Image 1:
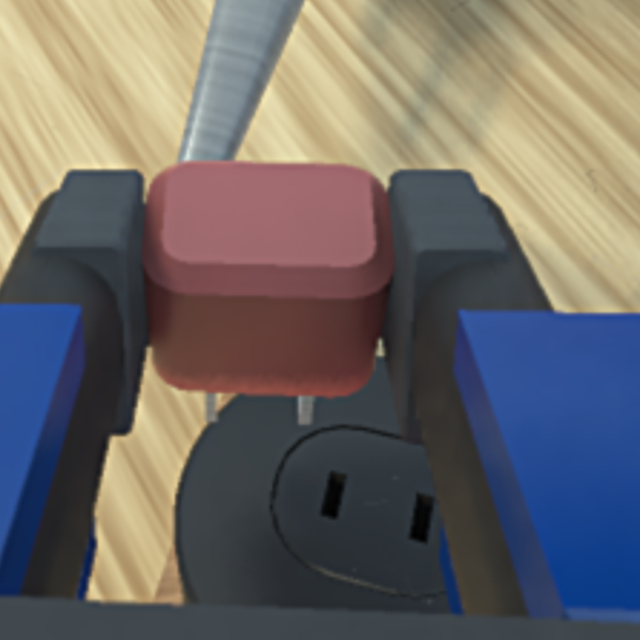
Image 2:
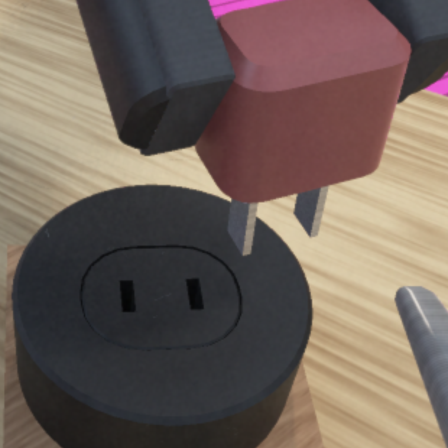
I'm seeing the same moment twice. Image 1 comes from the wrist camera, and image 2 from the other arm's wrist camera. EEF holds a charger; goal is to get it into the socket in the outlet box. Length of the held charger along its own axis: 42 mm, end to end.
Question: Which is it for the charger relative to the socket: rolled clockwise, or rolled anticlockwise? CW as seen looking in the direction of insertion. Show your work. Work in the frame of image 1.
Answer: Across its tip, its midline runs from (205, 402) to (309, 405)
Matched to the socket, that would run from (208, 390) to (308, 417)
So it's rolled about 15° anticlockwise
So: anticlockwise

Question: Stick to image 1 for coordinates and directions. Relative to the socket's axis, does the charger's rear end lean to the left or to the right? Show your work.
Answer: Tip at (257, 403)
30 mm back along its center line: (264, 275)
If it were straight, that would be at (254, 264)
The difference has a component of 11.2 px to the right
At about 8.56 px/mm, that's 11.2 / 8.56 = 1.3 mm
Its rear end leans asin(1.3 / 30) = 2° that way, so its tip points to the left
So: right

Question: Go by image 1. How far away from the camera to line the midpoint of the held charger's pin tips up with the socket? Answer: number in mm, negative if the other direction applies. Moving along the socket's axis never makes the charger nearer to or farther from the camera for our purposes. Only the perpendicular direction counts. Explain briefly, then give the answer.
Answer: Image 1: tip at (257, 403), socket at (377, 506)
Image 2: tip at (272, 234), socket at (161, 294)
Let g be the gap along the axis, d the offset away from image 1's camera, and s the offset to the right in image 1
s ≈ -17.4 mm
In image 1 it looks 10.0 mm out along the axis: 0.47 g + 0.88 d + 0.1 s = 10.0
In image 2 it looks 12.9 mm out along the axis: 0.61 g - 0.73 d - 0.29 s = 12.9
Solving: g = 17.6 mm, d = 3.9 mm
So: -3.9

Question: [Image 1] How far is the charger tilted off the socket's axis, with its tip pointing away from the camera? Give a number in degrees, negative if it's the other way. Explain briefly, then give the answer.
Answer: Tip at (257, 403)
30 mm back along its center line: (264, 275)
If it were straight, that would be at (254, 264)
The difference has a component of 10.2 px nearer to the camera
At about 6.66 px/mm, that's 10.2 / 6.66 = 1.5 mm
Its rear end leans asin(1.5 / 30) = 3° that way, so its tip points further from the camera
So: 3

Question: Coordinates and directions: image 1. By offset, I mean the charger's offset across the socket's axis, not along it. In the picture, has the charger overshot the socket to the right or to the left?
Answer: It has overshot to the left.

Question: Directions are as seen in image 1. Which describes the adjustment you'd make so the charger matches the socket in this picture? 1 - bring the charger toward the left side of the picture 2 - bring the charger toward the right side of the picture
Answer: 2
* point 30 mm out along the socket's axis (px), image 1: (393, 390)
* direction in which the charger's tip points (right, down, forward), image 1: [0.04, 0.66, 0.75]
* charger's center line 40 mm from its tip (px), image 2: (306, 37)
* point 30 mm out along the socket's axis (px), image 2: (176, 181)
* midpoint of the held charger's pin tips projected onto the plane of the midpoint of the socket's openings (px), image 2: (255, 296)
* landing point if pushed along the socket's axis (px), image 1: (258, 468)

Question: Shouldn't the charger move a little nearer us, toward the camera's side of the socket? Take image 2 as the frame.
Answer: Yes

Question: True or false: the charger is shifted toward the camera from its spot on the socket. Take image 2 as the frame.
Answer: False
